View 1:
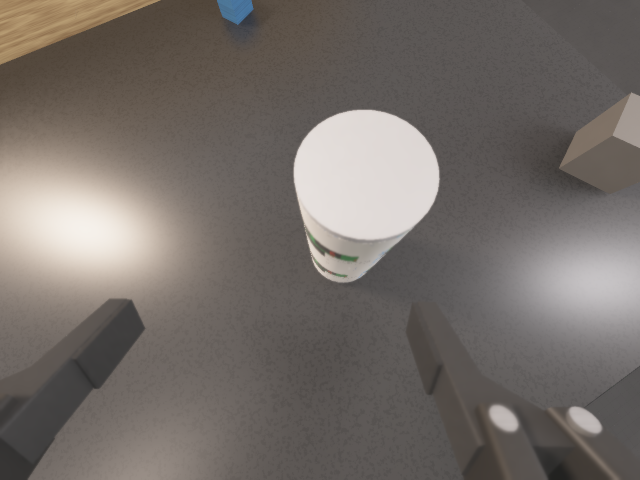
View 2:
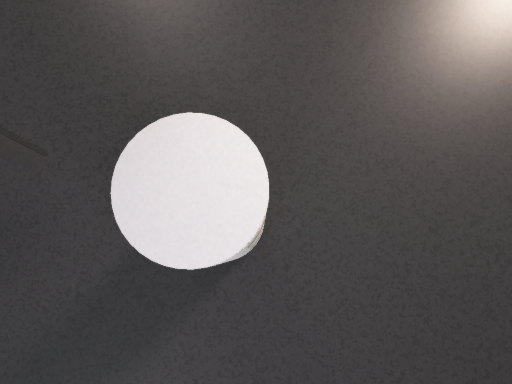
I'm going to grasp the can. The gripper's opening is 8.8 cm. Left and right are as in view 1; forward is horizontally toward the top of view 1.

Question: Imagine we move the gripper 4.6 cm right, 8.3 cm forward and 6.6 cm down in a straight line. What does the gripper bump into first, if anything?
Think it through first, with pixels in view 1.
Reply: Path of the gripper's tip: (272, 315) to (368, 181)
Height above the table: 13.1 cm to 6.6 cm
After 10.5 cm, the body of the gripper hits the can at (371, 238).
Answer: The can
